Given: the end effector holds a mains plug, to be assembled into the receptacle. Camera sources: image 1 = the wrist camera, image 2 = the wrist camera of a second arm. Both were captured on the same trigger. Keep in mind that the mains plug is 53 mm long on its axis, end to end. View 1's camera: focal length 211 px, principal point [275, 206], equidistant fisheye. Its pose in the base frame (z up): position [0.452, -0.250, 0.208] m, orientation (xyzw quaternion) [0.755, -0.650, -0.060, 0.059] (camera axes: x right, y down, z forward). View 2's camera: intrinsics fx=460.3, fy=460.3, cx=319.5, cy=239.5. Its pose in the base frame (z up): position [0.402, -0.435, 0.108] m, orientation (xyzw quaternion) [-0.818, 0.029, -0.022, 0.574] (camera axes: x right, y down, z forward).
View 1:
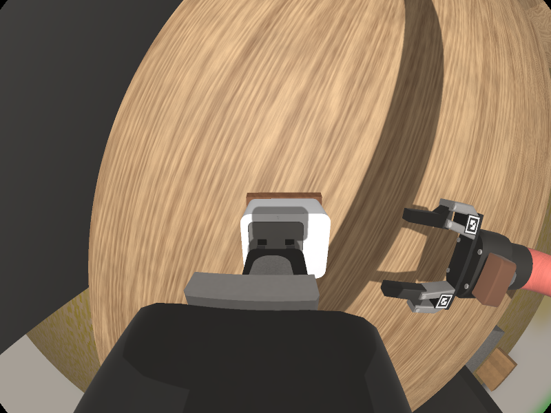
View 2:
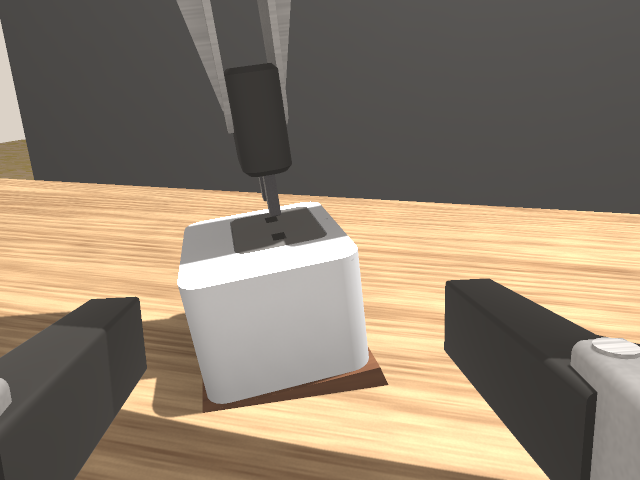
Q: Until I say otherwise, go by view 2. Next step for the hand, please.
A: It's lined up and straight, so slide it straight in.

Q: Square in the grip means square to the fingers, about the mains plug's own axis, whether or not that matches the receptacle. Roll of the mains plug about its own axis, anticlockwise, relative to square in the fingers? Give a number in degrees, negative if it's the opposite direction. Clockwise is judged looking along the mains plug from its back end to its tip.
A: 0

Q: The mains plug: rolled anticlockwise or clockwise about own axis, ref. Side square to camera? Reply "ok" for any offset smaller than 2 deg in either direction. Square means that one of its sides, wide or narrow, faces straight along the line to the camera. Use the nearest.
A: anticlockwise
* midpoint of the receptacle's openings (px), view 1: [275, 242]
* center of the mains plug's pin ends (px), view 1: [275, 247]
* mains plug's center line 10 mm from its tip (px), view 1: [275, 254]
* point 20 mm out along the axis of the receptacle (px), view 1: [275, 254]
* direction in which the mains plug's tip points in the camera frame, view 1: [0.01, -0.29, 0.96]
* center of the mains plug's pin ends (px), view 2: [271, 206]
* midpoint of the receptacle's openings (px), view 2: [274, 227]
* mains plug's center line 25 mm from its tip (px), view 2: [260, 143]
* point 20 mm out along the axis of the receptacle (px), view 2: [266, 179]
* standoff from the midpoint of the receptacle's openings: 9 mm
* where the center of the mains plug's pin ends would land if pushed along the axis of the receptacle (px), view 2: [274, 227]
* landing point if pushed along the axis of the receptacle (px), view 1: [275, 242]

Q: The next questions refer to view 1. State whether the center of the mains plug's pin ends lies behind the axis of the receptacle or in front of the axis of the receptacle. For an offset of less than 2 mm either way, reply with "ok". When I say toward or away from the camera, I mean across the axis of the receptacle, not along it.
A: ok
